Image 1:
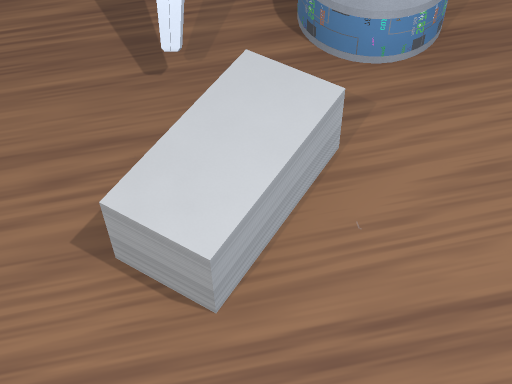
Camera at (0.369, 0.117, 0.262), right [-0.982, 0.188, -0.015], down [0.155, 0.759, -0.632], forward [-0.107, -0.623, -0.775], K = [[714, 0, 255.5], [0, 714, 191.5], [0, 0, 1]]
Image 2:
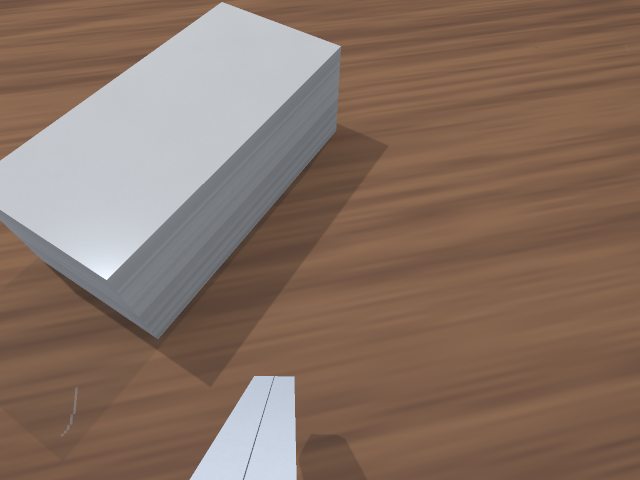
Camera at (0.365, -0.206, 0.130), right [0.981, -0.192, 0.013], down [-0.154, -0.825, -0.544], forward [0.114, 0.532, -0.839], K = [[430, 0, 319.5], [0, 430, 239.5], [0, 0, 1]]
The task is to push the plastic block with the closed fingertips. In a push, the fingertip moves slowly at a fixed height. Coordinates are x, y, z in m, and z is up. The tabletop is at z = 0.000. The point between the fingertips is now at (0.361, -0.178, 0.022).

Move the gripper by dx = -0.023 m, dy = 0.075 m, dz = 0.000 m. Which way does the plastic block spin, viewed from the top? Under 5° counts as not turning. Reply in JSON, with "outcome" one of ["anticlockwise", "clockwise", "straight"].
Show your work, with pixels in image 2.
The push goes from (274, 391) to (173, 174).
In image 2, it goes mostly up.
The center of mass is at (193, 152). Projected to the push's height, it's at (192, 148).
The push's line passes left of the center of mass.
Pushing up, left of the center of mass, turns it clockwise.
Answer: {"outcome": "clockwise"}
